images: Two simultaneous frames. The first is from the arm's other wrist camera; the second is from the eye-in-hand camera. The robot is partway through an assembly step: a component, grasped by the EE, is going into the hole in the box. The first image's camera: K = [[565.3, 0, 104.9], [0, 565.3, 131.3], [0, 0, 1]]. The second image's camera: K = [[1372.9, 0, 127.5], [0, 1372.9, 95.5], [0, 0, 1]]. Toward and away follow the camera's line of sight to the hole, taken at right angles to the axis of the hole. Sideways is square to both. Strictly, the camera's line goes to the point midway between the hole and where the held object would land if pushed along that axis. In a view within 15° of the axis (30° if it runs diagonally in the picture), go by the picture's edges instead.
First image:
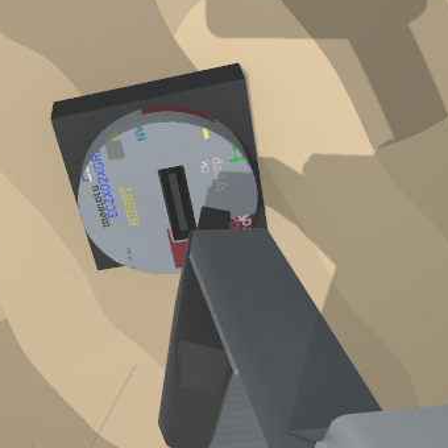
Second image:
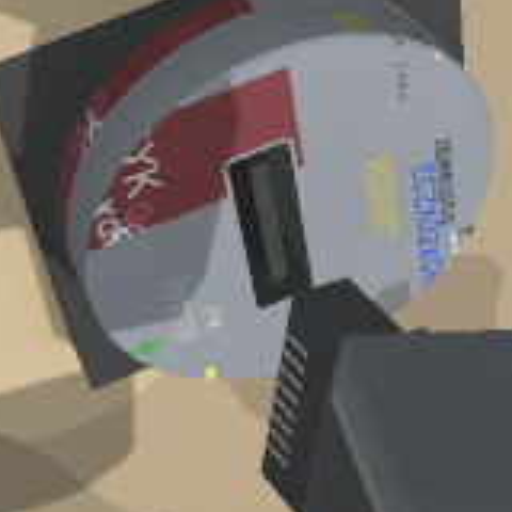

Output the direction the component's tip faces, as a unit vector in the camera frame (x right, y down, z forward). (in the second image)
[-0.48, -0.48, 0.74]
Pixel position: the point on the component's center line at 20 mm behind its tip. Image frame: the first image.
(202, 304)
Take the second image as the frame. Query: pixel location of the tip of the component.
(302, 377)
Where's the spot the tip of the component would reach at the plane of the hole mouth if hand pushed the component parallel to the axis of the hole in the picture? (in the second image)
(225, 245)
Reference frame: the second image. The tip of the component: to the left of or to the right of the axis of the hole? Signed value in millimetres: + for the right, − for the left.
-5.6
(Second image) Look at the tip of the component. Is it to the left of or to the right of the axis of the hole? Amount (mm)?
5.6 mm left
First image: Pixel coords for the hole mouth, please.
(178, 204)
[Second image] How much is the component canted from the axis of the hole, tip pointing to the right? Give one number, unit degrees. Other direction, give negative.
-10
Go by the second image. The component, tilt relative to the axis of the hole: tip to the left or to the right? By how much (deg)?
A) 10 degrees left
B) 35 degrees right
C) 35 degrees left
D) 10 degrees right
A
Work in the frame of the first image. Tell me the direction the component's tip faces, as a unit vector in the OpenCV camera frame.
[0.21, -0.48, 0.85]
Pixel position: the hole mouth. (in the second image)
(272, 229)
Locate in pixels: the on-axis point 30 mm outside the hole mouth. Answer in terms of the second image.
(395, 422)
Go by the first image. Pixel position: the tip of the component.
(207, 246)
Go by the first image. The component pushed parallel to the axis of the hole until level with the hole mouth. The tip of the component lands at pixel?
(198, 201)
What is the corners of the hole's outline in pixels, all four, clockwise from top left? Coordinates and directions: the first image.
(157, 169), (183, 164), (198, 237), (173, 241)
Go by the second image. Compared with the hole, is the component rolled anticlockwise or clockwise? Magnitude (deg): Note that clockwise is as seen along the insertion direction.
19 degrees clockwise
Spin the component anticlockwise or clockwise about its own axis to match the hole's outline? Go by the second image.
anticlockwise
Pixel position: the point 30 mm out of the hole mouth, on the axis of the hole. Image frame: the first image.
(187, 272)
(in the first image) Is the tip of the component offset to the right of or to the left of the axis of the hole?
right
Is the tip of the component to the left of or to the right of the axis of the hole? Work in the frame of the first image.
right
